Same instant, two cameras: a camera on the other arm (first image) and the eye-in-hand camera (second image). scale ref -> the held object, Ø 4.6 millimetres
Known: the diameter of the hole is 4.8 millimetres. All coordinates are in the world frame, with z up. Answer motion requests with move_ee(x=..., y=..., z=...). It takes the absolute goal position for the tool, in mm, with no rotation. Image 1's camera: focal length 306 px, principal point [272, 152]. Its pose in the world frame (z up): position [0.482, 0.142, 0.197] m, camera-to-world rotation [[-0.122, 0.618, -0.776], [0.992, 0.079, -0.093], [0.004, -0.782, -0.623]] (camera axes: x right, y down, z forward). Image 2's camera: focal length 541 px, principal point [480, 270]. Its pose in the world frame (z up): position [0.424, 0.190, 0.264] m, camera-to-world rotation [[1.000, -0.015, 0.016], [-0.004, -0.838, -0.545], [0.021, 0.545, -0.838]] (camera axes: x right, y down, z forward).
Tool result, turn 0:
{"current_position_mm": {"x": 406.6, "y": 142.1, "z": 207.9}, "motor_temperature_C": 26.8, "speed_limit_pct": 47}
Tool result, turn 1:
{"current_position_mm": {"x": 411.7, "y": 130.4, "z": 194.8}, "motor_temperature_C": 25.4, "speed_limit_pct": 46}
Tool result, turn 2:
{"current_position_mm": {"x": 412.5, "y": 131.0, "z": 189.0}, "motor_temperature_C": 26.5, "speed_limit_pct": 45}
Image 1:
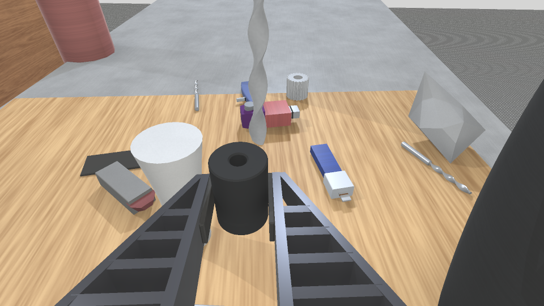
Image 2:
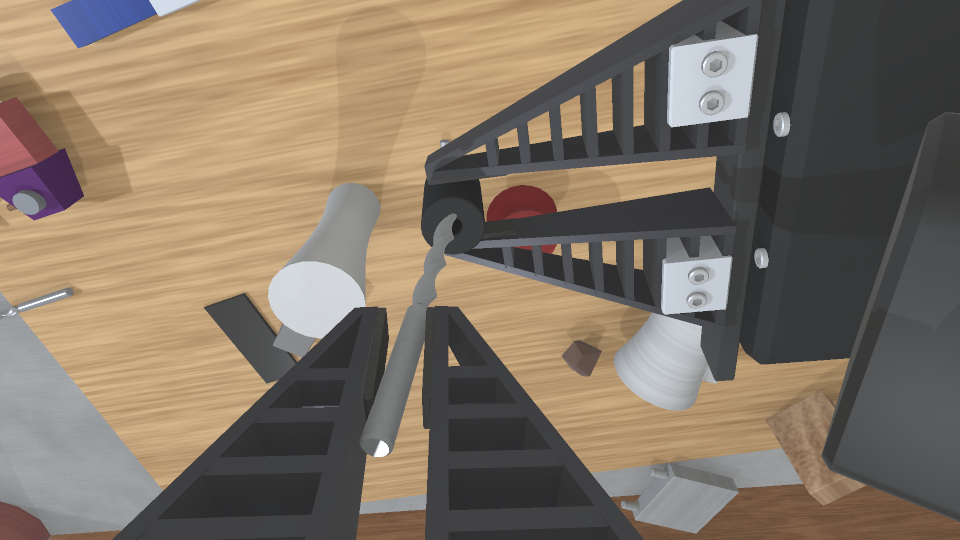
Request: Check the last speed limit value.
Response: 45%
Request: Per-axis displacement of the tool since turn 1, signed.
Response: {"x": 0.8, "y": 0.6, "z": -5.8}
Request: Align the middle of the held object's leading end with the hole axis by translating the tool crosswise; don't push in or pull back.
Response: move_ee(x=413.3, y=125.6, z=189.0)
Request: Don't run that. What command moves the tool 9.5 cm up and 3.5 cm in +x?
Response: move_ee(x=447.5, y=131.0, z=284.0)
